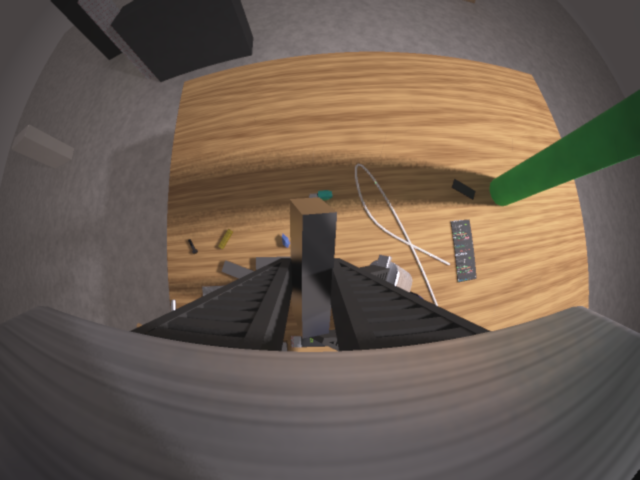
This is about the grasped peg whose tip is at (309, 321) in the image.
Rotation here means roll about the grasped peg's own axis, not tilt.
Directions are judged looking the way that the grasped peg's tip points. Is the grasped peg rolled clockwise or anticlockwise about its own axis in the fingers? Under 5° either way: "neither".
Anticlockwise
